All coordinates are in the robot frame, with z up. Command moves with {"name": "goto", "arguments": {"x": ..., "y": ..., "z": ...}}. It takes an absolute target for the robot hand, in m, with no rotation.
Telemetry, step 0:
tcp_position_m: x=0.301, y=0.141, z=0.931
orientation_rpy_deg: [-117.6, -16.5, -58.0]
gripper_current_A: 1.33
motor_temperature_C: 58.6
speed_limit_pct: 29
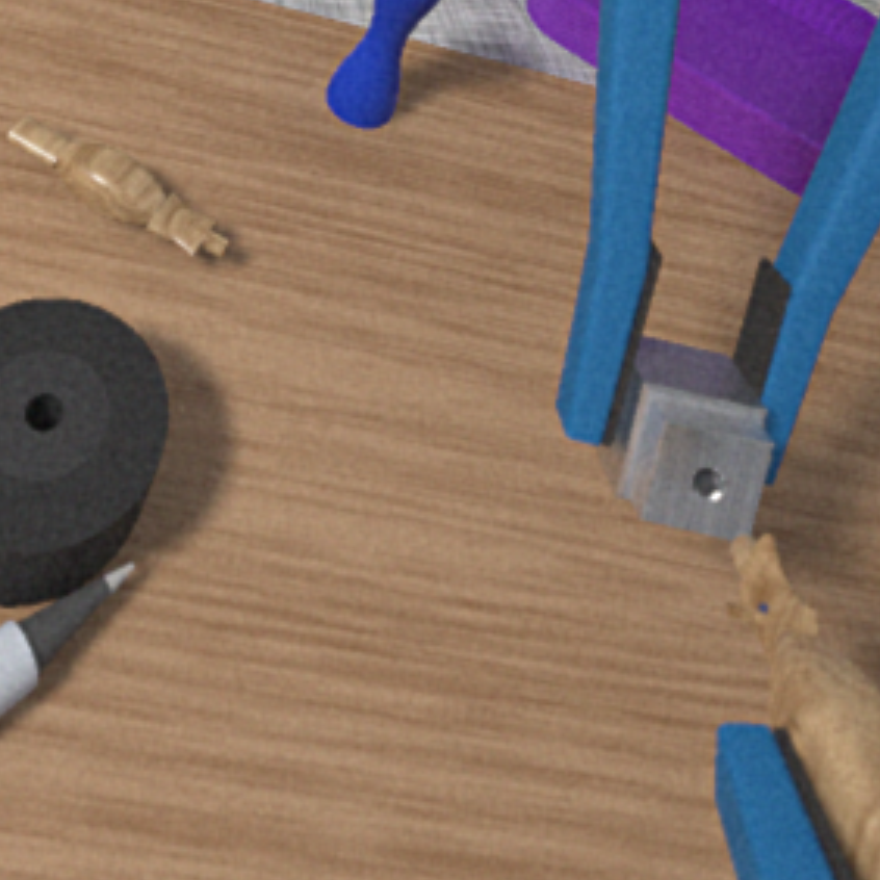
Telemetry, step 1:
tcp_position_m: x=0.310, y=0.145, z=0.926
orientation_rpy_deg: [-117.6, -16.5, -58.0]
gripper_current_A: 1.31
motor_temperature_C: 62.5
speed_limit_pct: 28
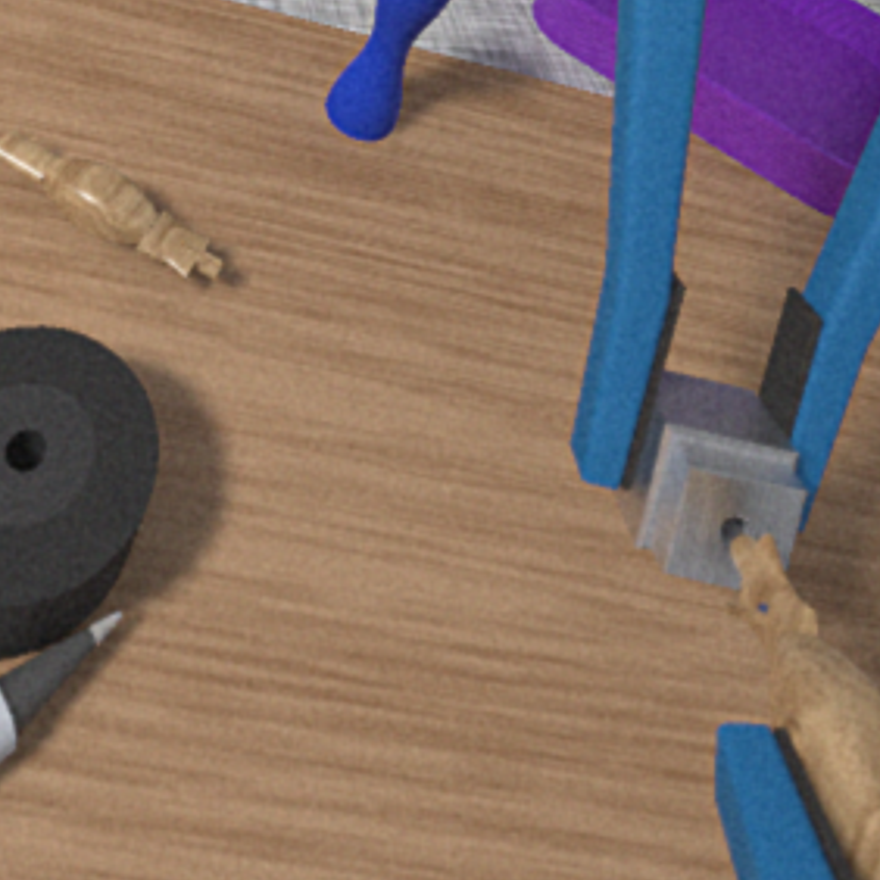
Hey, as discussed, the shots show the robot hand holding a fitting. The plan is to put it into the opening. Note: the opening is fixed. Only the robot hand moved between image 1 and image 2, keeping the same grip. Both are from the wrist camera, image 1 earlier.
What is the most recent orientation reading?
[-117.6, -16.5, -58.0]
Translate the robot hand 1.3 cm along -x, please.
{"name": "goto", "arguments": {"x": 0.297, "y": 0.145, "z": 0.926}}
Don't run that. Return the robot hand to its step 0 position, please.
{"name": "goto", "arguments": {"x": 0.301, "y": 0.141, "z": 0.931}}
